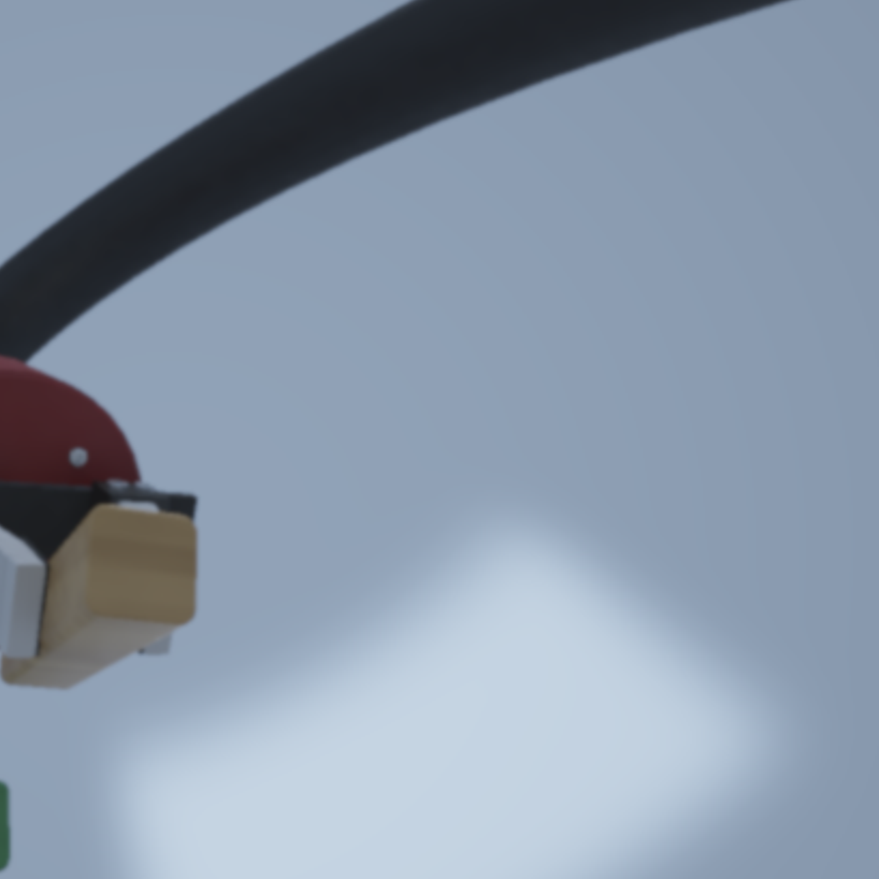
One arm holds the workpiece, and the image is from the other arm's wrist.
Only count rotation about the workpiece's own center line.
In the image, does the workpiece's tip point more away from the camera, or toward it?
Toward
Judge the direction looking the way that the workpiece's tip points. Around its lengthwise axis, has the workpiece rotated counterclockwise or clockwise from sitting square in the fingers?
Counterclockwise
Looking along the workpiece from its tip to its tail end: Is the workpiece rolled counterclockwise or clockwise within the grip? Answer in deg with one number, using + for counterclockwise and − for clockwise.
-7
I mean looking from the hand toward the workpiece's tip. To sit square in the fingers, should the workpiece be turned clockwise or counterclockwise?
Clockwise
